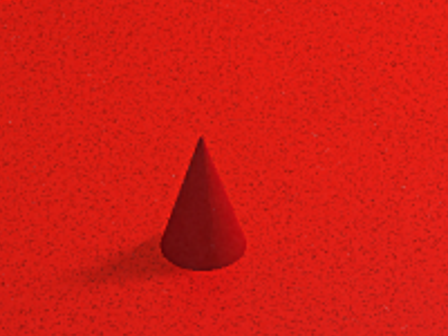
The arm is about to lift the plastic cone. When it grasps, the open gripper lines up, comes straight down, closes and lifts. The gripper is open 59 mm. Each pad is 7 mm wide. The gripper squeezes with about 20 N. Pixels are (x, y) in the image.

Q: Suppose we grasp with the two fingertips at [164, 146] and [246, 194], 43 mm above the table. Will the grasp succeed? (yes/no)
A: yes
